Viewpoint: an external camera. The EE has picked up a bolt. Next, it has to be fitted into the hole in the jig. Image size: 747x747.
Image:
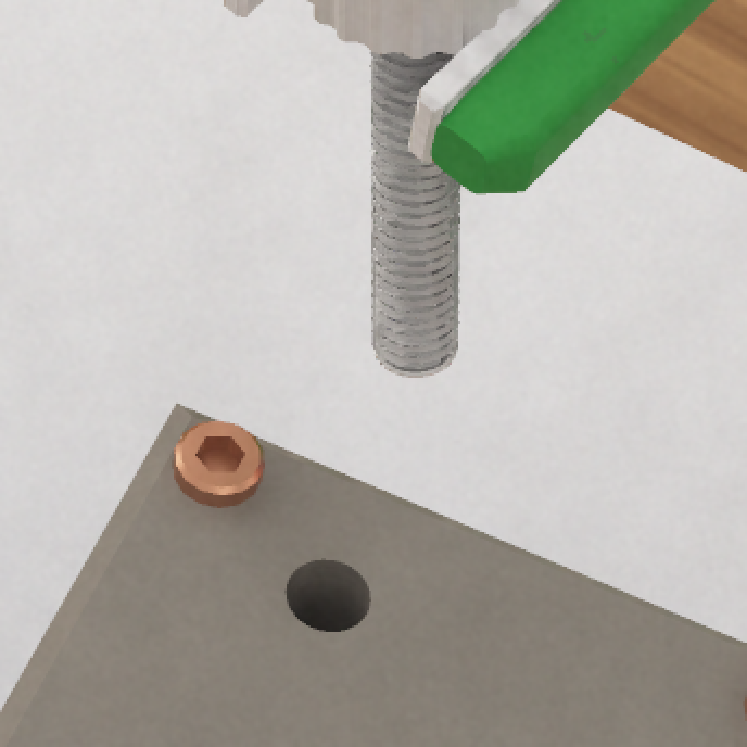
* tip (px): [415, 349]
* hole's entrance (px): [328, 595]
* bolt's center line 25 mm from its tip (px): [416, 17]
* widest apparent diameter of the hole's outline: 86 px
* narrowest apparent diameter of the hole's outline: 71 px
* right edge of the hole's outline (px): [369, 606]
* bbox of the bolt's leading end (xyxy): [373, 319, 457, 379]
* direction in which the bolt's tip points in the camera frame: [0.02, 0.75, 0.66]
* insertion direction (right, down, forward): [-0.13, 0.66, 0.74]
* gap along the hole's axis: 4.63 cm
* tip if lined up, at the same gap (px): [433, 169]
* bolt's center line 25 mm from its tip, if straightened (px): [489, 57]
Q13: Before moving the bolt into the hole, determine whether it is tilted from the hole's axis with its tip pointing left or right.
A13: right
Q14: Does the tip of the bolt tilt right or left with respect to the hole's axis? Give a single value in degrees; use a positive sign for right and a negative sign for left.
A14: 10
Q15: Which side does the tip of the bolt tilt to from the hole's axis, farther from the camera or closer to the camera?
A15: closer
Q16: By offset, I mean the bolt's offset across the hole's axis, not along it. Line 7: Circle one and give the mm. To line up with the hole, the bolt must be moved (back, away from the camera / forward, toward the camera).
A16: Back, away from the camera, 13.8 mm
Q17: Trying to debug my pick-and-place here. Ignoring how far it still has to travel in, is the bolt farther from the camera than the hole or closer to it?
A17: Closer
